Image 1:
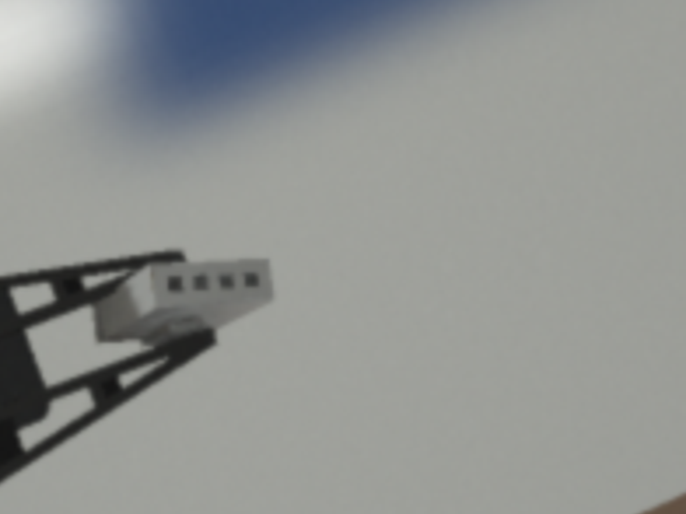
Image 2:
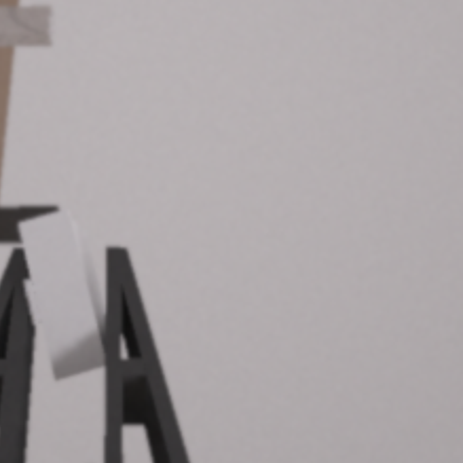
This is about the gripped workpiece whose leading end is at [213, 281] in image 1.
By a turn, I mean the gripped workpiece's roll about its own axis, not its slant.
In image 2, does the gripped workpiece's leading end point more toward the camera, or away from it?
Away
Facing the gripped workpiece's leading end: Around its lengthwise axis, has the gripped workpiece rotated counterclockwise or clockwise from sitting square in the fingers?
Clockwise
